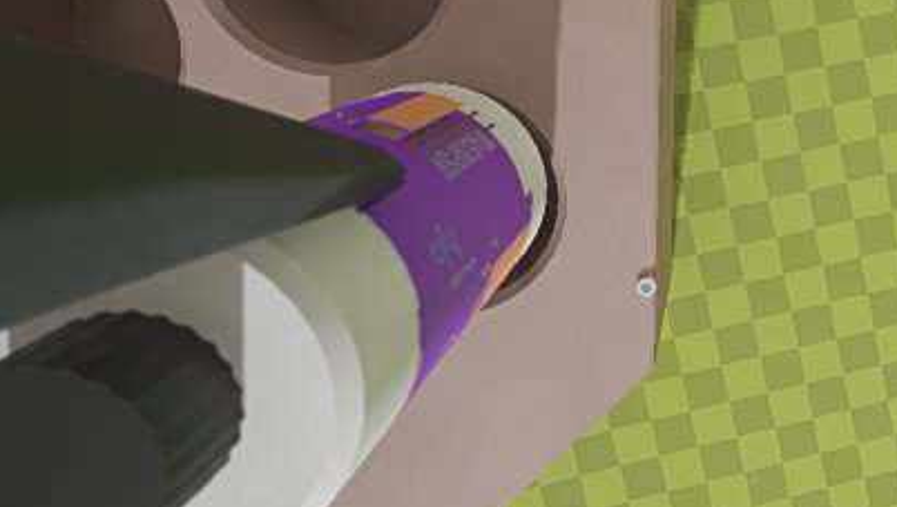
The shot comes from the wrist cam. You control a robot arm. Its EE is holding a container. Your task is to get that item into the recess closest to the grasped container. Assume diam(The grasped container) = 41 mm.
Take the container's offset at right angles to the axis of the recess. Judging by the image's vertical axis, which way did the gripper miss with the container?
Up

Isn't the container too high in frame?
Yes
